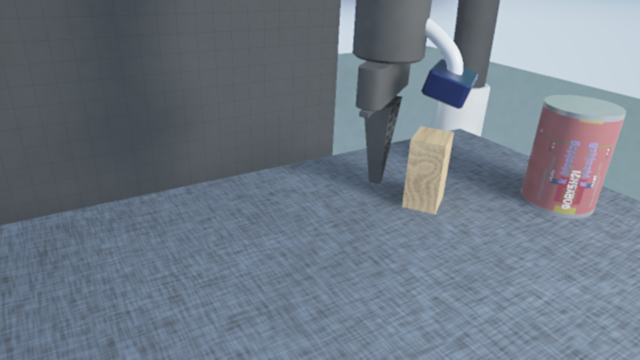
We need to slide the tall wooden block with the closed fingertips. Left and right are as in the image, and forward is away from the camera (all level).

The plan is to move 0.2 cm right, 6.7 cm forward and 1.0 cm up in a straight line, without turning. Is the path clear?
Yes
